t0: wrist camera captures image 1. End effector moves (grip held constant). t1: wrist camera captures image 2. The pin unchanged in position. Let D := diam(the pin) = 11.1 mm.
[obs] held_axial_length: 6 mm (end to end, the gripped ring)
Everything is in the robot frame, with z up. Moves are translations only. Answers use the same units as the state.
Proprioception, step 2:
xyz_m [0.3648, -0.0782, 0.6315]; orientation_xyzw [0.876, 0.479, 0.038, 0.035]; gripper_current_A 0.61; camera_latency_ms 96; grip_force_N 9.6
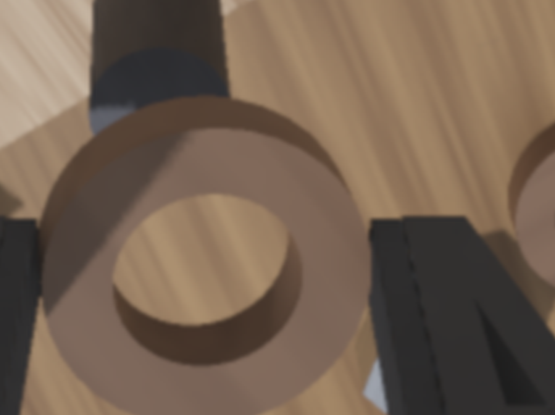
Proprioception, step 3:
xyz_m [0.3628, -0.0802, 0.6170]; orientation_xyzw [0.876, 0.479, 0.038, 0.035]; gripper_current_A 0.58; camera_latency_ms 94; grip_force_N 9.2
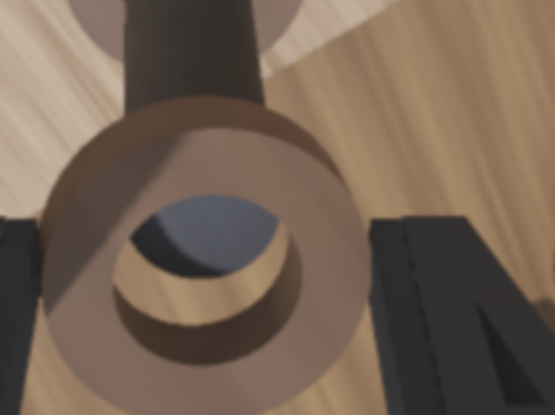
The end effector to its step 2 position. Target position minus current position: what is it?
[0.0020, 0.0020, 0.0145]
